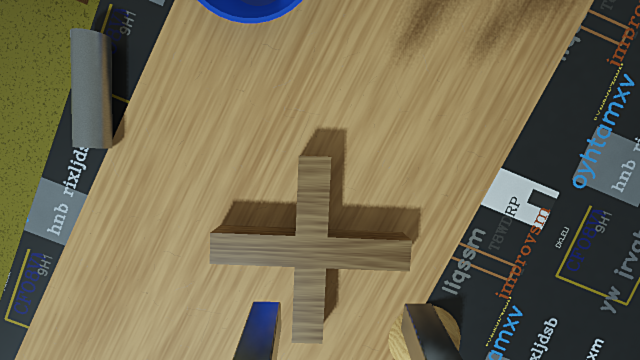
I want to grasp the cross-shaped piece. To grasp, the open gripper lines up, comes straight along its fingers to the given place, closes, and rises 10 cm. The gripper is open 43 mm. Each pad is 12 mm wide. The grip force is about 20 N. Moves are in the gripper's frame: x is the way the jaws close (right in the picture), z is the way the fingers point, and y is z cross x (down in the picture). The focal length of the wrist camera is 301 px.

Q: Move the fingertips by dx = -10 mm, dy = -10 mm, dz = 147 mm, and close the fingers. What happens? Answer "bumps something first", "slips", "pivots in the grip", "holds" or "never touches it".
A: holds
